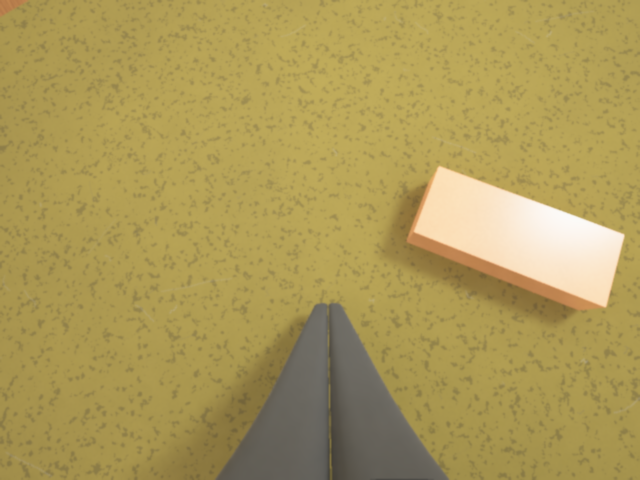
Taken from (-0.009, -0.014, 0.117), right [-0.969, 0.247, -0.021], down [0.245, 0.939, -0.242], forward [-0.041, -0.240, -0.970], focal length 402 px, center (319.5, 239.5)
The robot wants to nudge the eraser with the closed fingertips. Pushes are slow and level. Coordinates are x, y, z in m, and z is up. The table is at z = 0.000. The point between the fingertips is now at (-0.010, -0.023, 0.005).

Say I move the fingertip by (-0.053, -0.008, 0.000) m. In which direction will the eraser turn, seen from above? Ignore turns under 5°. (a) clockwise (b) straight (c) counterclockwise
a

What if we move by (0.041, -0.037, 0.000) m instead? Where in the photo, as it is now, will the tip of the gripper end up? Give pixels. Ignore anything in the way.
(158, 220)

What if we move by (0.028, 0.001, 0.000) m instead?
(229, 340)

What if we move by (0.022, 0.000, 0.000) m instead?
(248, 329)
